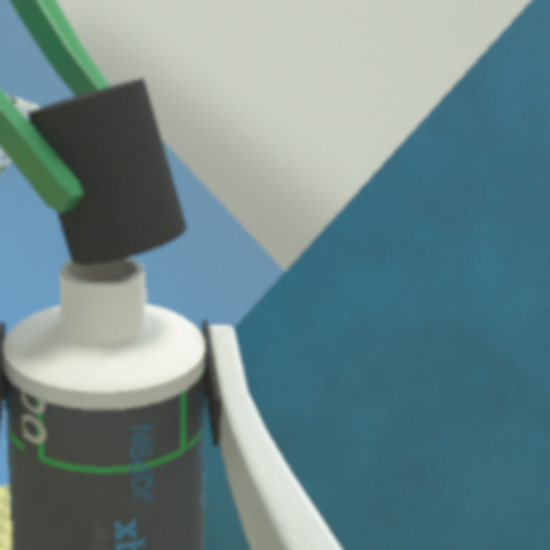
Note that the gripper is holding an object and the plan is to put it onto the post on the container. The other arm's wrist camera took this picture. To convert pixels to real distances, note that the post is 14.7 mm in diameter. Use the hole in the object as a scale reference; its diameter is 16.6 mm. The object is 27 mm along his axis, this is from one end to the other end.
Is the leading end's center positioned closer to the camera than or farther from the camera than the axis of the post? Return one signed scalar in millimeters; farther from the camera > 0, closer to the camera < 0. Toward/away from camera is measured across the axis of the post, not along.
1.6

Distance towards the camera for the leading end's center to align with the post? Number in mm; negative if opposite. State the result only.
1.6

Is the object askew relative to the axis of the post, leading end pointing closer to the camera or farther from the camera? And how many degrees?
Closer, 8 degrees

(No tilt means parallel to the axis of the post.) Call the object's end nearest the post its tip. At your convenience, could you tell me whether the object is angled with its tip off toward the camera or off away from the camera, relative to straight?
Toward

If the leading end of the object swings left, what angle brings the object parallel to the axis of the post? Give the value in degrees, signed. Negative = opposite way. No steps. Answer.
15

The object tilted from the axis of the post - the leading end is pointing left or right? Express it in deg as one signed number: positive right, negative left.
15

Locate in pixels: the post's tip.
[102, 269]

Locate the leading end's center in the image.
[129, 244]

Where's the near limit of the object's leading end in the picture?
[128, 258]

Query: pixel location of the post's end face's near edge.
[101, 285]

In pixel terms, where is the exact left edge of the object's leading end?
[71, 260]

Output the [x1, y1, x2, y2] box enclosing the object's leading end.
[71, 224, 187, 265]

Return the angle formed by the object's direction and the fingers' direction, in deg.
34 degrees

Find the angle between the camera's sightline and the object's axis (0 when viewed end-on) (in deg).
78 degrees

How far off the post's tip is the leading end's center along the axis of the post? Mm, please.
3.9 mm

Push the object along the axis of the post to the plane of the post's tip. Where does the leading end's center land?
[129, 265]

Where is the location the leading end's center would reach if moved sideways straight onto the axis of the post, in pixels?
[101, 247]
